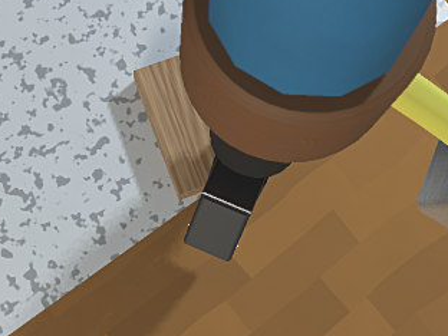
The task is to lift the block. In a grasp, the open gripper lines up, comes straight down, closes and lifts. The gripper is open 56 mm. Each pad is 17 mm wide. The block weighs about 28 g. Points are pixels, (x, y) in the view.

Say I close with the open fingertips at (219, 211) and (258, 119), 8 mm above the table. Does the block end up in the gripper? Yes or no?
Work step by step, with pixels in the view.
Way in: clear.
The fingers overlap it by 11 mm from their tips.
They only catch its edge, so the first finger pushes it aside.
Answer: No
